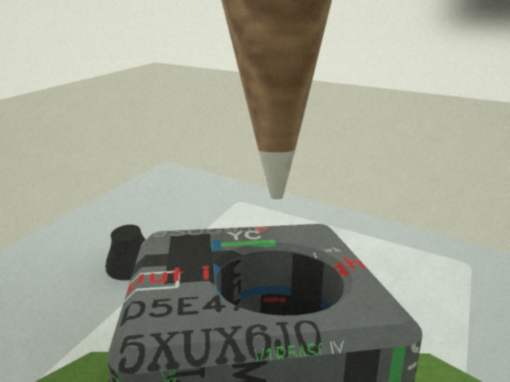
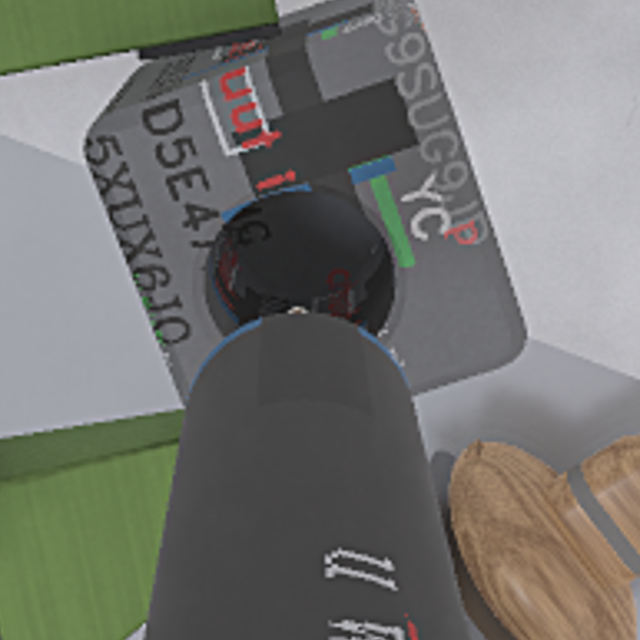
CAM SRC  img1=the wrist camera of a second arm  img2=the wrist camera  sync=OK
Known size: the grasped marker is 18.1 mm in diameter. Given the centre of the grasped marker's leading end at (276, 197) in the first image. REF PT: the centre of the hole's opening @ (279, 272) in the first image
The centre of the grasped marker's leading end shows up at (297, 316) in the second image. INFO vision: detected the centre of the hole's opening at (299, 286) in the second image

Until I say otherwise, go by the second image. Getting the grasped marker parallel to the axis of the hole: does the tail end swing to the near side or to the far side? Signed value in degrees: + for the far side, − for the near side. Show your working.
If it were straight, the grasped marker would be seen about 19° from end-on
It's seen about 17° from end-on
Its tail end leans 19 - 17 = 2° to the near side, so its leading end points to the far side
Answer: 2

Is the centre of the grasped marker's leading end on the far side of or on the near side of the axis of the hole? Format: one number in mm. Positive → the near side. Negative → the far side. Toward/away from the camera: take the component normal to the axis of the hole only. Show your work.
The second image: leading end at (297, 316), hole at (299, 286)
The first image: leading end at (276, 197), hole at (279, 272)
Let g be the gap along the axis, d the offset away from the second image's camera, and s the offset to the right in the second image
s ≈ 0.0 mm
In the second image it looks 2.9 mm out along the axis: 0.3 g + 0.95 d = 2.9
In the first image it looks 10.9 mm out along the axis: 0.87 g - 0.09 d + 0.48 s = 10.9
Solving: g = 12.4 mm, d = -0.9 mm
Answer: 0.9

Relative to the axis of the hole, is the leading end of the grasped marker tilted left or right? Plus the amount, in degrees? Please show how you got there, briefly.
Leading end at (297, 316)
50 mm back along its center line: (303, 533)
If it were straight, that would be at (275, 560)
The difference has a component of 25.7 px right
At about 15.29 px/mm, that's 25.7 / 15.29 = 1.7 mm
Its tail end leans asin(1.7 / 50) = 2° that way, so its leading end points left
Answer: left, 2°
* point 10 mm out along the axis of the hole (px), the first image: (281, 213)
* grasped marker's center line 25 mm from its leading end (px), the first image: (276, 17)
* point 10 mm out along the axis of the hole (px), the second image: (296, 316)
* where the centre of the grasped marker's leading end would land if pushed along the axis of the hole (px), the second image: (300, 278)
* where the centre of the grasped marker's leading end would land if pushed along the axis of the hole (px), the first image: (274, 271)
